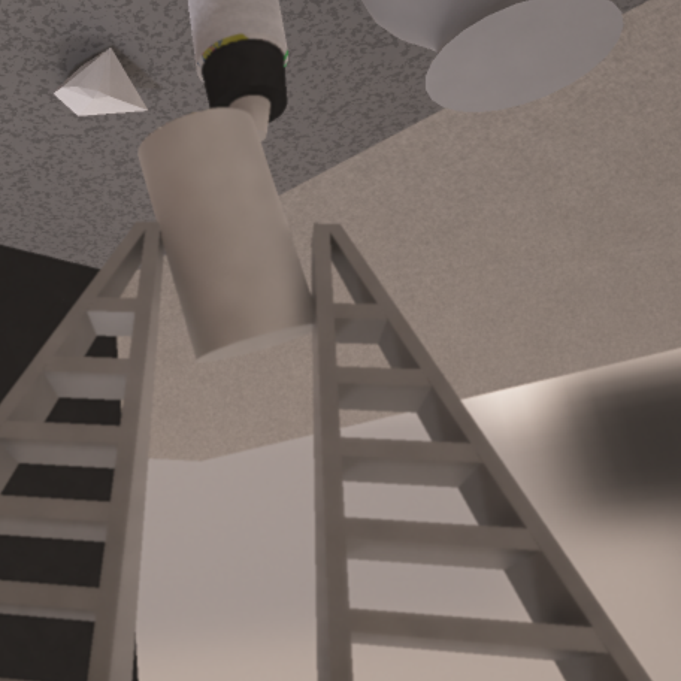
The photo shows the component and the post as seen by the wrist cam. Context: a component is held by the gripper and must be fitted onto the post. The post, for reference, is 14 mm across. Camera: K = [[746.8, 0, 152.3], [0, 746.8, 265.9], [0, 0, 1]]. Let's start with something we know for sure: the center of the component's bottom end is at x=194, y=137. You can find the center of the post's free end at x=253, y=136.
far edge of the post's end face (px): x=254, y=143
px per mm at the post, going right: 6.2
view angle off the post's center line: 59 degrees
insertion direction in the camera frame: [-0.08, -0.92, 0.39]
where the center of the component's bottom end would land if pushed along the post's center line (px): x=192, y=118
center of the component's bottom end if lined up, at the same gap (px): x=256, y=154
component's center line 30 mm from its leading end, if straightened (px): x=217, y=324
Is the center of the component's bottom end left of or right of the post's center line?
left
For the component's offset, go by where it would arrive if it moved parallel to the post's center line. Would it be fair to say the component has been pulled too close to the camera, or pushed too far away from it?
pulled
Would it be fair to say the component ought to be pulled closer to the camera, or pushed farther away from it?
pushed
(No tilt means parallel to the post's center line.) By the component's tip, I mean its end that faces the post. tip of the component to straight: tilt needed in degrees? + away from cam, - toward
+9°
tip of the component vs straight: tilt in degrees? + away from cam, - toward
-9°
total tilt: 13 degrees
